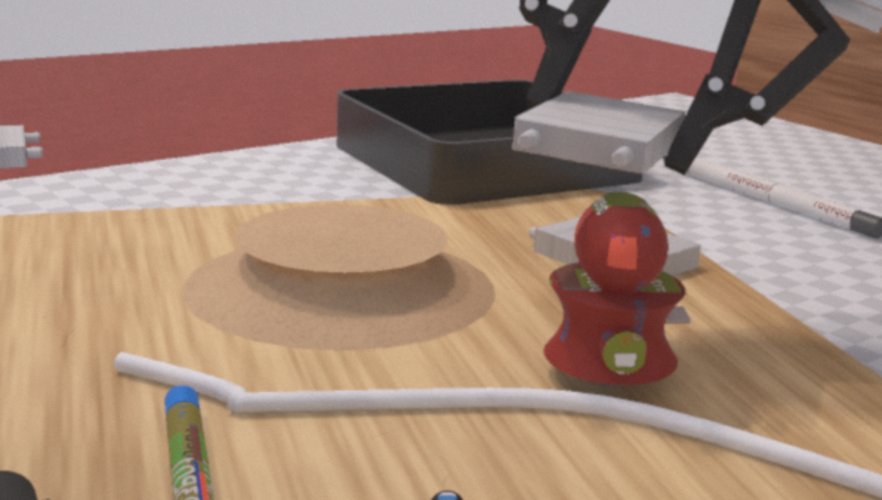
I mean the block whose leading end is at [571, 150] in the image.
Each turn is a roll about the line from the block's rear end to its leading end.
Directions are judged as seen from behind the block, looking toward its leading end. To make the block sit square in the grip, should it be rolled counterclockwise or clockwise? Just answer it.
Counterclockwise
